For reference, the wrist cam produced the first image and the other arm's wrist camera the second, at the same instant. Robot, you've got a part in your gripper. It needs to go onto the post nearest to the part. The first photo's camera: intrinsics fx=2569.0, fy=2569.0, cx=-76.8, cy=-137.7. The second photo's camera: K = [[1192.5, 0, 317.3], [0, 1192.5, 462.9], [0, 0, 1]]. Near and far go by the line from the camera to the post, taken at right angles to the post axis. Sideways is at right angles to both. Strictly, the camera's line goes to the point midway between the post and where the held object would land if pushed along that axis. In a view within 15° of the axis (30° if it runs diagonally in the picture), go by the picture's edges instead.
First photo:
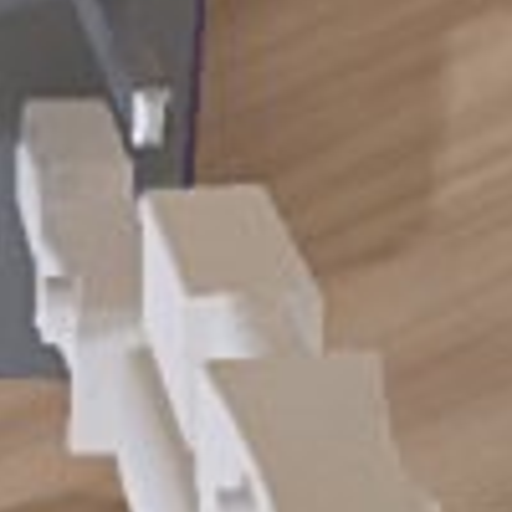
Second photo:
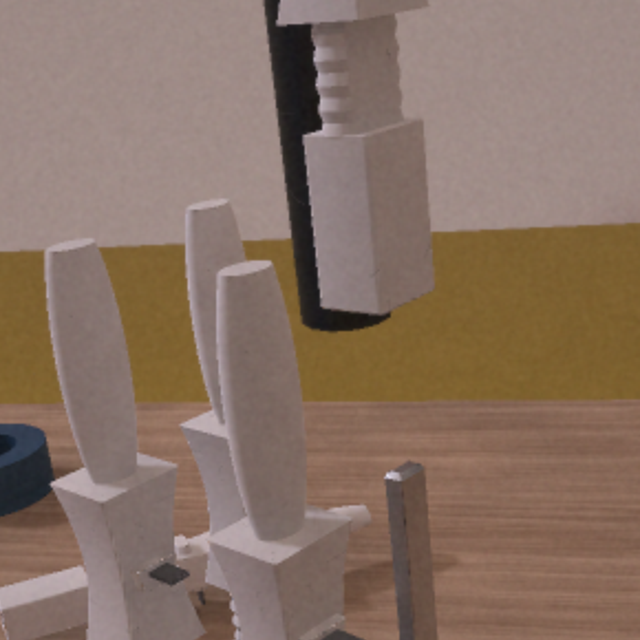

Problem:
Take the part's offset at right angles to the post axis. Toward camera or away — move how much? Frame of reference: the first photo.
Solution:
2.6 mm toward the camera.
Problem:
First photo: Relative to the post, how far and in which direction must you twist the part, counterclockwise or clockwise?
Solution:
Twist it 4° clockwise.
